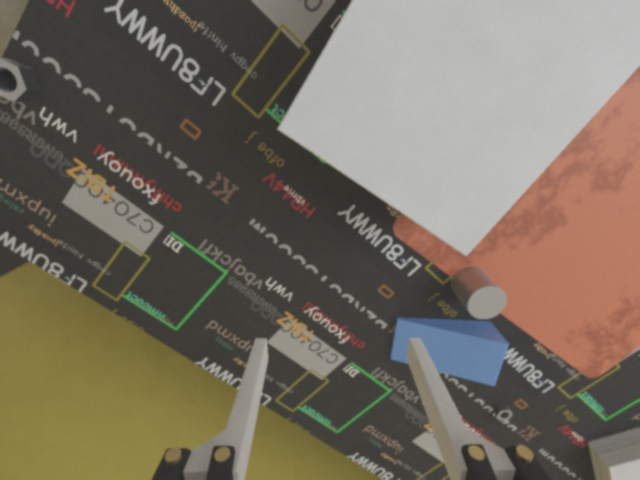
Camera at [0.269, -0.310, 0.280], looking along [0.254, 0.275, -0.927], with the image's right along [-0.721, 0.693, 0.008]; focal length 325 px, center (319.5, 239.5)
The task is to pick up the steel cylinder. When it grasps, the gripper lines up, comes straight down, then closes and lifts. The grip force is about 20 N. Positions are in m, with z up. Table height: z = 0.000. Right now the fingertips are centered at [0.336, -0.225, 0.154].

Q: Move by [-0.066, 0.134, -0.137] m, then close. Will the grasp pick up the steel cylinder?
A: Yes.

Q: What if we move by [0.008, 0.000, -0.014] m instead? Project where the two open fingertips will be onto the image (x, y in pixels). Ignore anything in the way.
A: [261, 339] and [389, 338]

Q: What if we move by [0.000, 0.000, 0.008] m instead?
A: [265, 360] and [412, 360]
